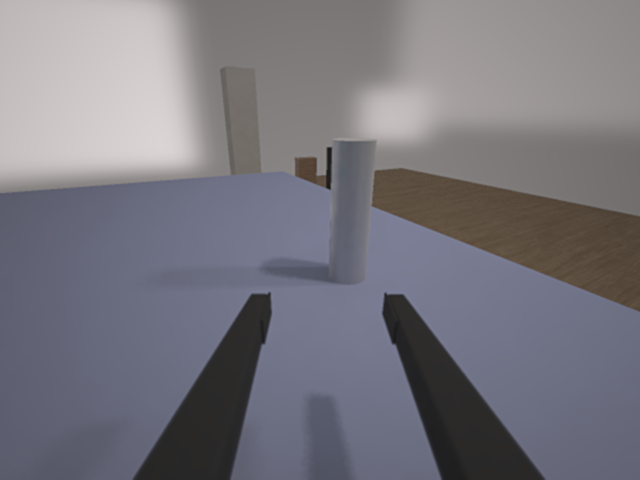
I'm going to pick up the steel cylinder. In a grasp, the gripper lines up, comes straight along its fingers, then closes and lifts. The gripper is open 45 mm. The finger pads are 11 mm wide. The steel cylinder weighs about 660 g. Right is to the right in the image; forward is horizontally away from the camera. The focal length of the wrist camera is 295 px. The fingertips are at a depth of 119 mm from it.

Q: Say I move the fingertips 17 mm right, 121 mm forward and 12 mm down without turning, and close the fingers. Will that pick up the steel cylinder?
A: Yes

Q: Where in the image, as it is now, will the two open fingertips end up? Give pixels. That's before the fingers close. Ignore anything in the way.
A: (316, 227) and (372, 227)

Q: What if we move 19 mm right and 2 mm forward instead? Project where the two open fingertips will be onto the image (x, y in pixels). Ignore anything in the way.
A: (319, 301) and (429, 301)
